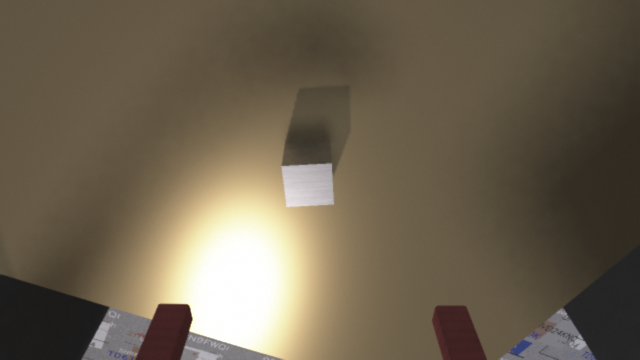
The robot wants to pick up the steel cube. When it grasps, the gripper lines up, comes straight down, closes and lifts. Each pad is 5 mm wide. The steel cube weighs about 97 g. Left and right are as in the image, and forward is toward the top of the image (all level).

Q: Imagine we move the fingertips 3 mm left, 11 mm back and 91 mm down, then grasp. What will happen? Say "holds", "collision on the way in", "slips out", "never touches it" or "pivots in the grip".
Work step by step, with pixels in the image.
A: Open fingertips: (238, 179) and (380, 180)
Their height above the table: 13 mm
Way in: clear.
The fingers overlap it by 10 mm from their tips.
Width at the pads: 23 mm
Once gripped, the pads press on it head-on.
Weight: about 97 g
Center of mass: (308, 173), 3 mm horizontally from the middle of where it's gripped
The pads can hold that.
Answer: holds
